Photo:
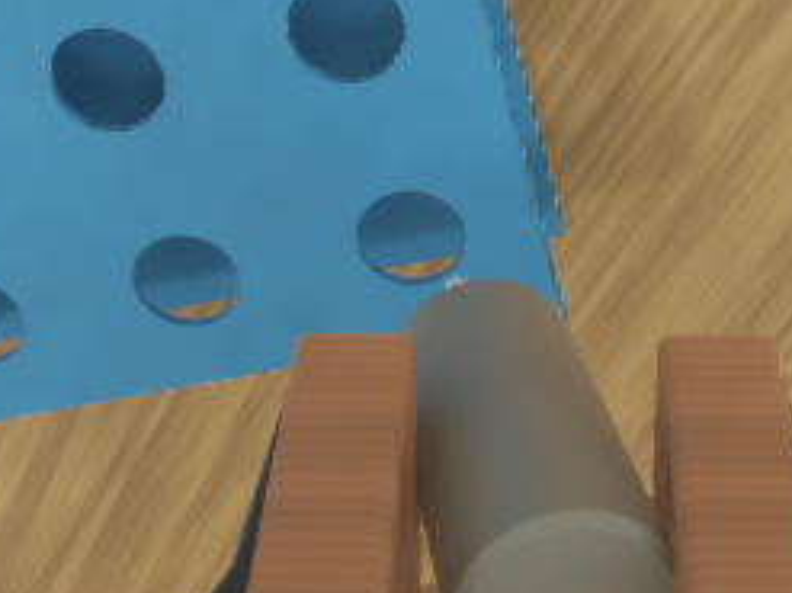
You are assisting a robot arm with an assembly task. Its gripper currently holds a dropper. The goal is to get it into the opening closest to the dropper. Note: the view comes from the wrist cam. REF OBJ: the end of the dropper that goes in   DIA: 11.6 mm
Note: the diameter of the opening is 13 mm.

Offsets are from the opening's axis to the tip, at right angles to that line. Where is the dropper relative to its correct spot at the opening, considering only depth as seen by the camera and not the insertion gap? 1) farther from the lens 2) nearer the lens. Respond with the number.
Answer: 2
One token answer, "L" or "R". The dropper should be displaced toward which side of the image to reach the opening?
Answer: L
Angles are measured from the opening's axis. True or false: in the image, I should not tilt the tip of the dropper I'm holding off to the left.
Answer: True
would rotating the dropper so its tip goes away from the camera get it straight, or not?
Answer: no
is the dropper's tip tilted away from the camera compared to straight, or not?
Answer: yes
